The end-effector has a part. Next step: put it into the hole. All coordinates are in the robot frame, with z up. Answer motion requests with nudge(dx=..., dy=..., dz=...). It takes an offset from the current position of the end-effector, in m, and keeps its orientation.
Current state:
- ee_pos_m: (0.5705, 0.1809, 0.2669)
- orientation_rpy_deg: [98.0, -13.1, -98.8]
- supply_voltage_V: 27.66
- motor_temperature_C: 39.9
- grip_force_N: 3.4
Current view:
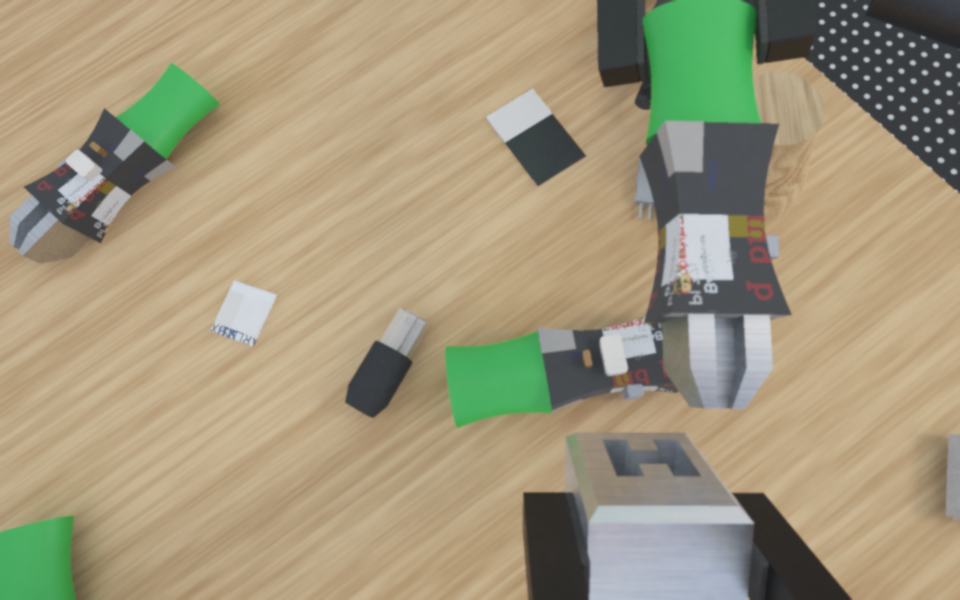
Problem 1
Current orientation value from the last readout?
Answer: [98.0, -13.1, -98.8]

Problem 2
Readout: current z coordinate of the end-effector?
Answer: 0.2669
